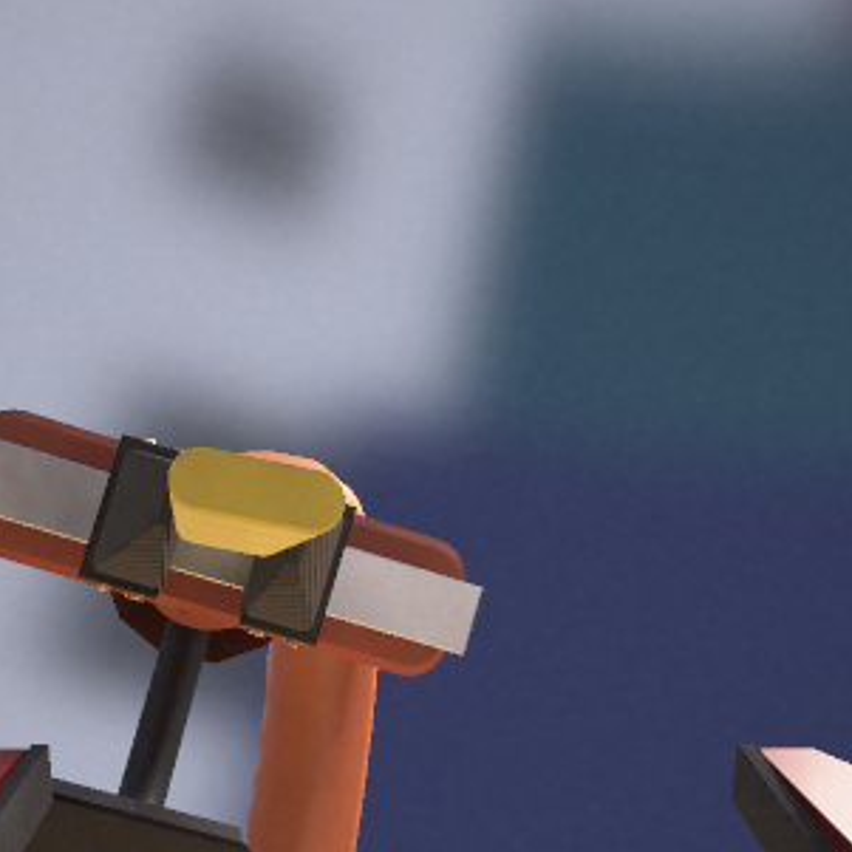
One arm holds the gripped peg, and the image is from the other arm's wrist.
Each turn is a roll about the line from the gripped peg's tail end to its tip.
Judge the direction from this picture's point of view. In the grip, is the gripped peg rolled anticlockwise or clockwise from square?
anticlockwise

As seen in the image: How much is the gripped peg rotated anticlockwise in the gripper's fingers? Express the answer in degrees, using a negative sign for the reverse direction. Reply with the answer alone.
6

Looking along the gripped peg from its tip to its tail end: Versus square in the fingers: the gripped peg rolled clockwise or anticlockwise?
anticlockwise
